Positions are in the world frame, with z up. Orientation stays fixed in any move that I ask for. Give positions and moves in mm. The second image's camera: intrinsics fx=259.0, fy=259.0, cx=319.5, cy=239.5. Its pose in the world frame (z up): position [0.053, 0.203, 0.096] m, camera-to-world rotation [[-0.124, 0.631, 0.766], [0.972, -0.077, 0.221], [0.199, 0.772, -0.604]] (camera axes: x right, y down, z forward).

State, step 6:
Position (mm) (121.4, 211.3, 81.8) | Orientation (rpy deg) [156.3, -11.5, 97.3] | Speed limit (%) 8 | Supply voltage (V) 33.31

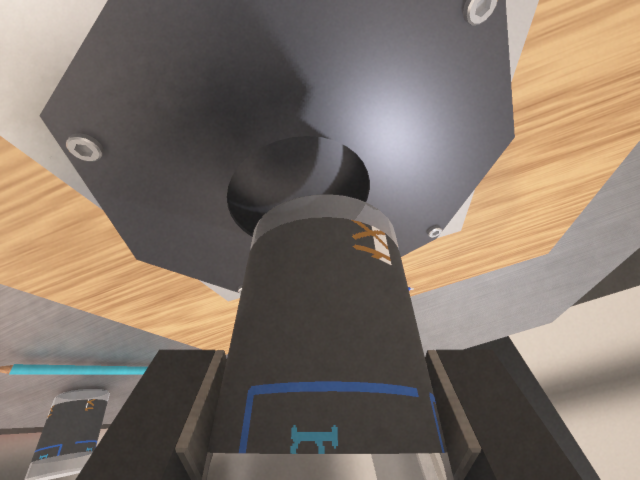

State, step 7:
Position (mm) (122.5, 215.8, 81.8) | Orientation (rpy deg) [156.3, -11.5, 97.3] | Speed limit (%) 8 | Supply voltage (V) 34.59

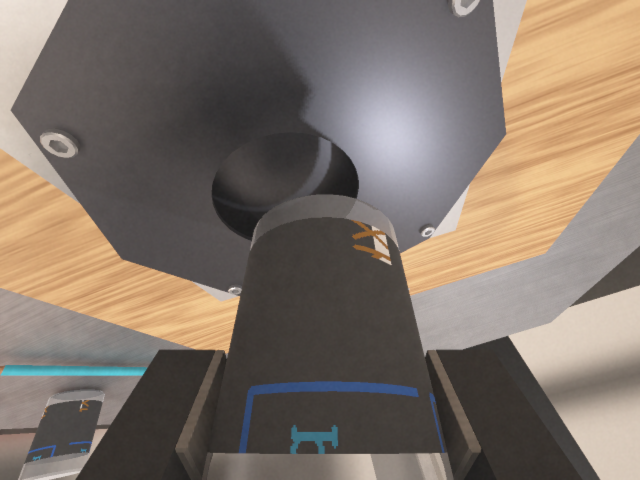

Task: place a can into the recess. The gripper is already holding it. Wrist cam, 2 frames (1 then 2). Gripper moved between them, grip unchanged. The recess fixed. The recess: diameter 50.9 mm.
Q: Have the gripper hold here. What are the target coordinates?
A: (122.5, 215.8, 81.8)
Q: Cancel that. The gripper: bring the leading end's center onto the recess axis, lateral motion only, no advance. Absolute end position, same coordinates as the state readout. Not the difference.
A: (115.6, 205.4, 81.8)
